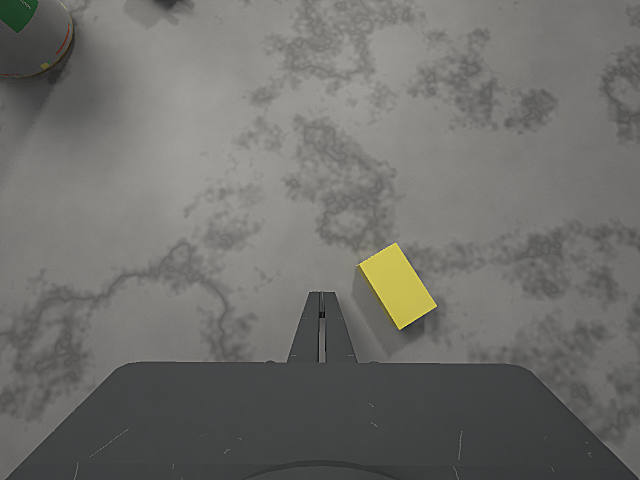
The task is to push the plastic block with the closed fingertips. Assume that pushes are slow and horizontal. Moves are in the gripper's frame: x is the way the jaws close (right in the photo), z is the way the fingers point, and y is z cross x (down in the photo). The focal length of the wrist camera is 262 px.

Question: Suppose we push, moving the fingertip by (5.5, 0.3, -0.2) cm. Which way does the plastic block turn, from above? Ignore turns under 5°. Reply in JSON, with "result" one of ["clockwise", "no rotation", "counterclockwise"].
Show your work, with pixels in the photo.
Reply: The push goes from (322, 294) to (408, 300).
In the photo, it goes mostly right.
The center of mass is at (393, 284).
The push's line passes below the center of mass.
Pushing right, below the center of mass, turns it counterclockwise.
Answer: {"result": "counterclockwise"}

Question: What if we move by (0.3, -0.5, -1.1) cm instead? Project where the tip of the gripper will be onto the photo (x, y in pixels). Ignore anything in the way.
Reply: (326, 295)

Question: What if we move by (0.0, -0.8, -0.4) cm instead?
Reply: (322, 285)

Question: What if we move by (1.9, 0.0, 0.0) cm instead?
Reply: (352, 294)
